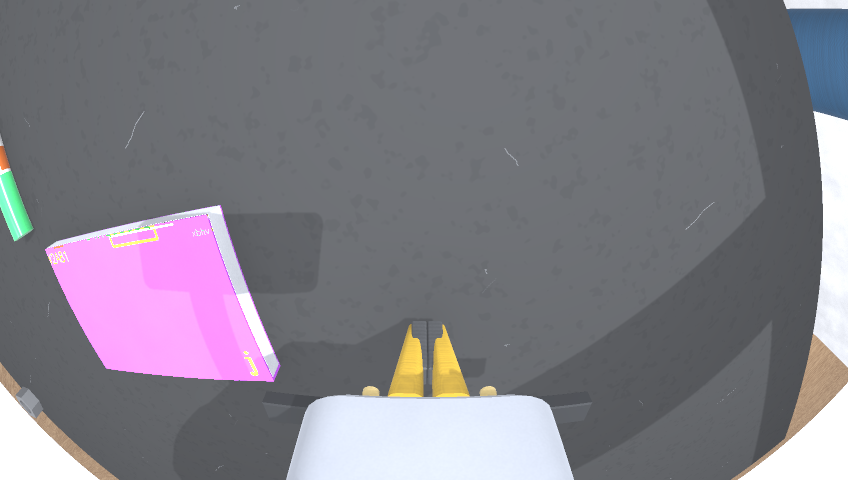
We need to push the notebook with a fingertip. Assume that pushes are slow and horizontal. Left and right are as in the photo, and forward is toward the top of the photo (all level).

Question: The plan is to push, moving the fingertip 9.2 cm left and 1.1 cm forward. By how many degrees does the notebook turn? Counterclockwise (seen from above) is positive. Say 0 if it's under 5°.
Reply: 0
